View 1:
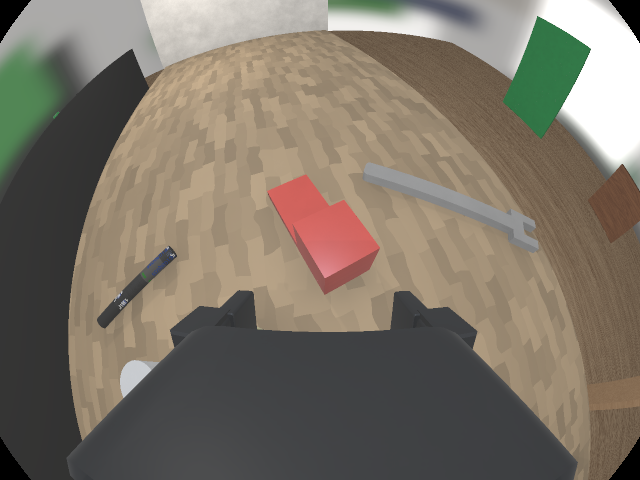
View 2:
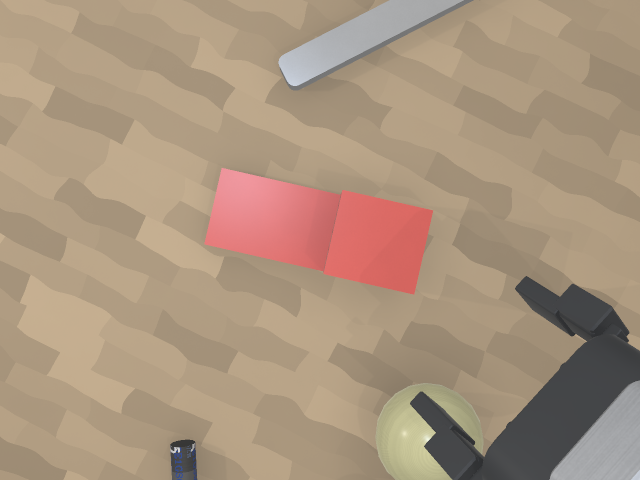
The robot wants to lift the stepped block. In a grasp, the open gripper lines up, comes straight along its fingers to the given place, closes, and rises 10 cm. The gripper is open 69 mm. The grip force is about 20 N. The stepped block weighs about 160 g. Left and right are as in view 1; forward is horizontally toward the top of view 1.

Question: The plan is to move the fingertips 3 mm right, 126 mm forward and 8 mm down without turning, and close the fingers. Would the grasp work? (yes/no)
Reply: no
